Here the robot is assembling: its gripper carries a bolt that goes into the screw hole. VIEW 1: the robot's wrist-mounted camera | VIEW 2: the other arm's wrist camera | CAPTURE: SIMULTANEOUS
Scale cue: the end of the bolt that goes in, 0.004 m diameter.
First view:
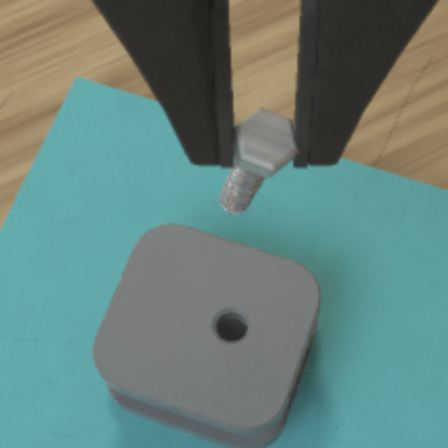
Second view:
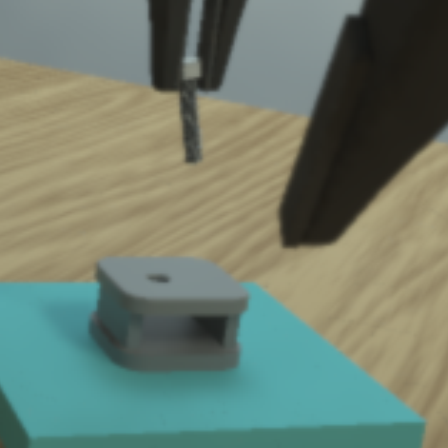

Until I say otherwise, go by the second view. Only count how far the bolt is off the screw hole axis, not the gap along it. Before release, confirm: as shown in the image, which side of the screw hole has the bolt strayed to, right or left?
Right
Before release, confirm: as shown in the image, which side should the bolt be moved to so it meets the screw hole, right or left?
Left
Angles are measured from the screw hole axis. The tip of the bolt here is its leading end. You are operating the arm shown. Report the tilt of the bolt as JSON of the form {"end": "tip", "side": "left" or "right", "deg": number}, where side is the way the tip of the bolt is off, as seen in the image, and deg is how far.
{"end": "tip", "side": "right", "deg": 13}
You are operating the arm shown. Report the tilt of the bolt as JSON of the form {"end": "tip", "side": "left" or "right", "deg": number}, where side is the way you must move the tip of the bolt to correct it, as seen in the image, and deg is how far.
{"end": "tip", "side": "left", "deg": 13}
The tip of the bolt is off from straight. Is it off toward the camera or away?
away
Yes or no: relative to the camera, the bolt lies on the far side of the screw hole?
No
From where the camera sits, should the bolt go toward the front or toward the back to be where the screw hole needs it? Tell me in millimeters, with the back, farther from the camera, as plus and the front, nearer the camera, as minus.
+5.9 mm
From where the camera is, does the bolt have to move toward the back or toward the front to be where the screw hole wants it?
back
